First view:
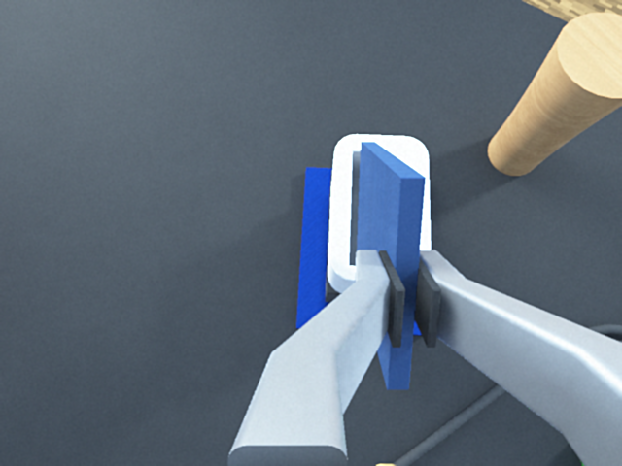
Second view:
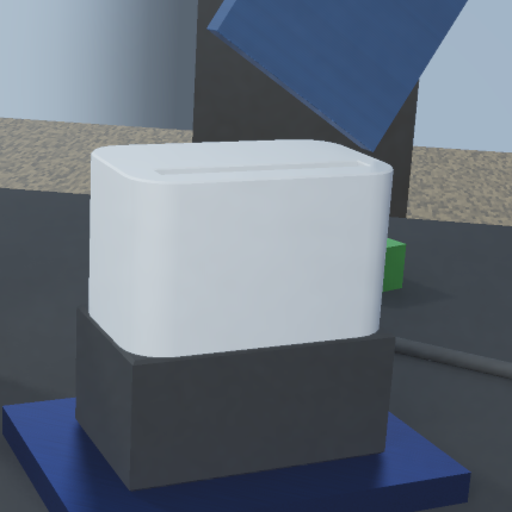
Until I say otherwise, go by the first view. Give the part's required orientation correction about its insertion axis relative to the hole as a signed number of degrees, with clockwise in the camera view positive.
3°
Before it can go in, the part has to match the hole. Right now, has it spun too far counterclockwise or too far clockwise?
counterclockwise
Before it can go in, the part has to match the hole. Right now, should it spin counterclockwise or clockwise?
clockwise
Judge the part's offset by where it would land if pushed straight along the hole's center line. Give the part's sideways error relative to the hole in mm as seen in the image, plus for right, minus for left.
+3.7 mm
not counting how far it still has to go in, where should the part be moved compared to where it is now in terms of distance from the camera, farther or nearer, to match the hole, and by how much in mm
farther, 7.7 mm
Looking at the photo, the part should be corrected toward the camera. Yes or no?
No
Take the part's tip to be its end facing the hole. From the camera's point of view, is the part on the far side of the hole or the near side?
The near side
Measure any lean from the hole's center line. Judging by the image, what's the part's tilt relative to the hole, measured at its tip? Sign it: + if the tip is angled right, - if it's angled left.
-10°
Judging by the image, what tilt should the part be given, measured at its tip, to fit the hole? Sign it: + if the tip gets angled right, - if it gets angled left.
10°
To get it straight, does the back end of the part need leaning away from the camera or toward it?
Away from the camera
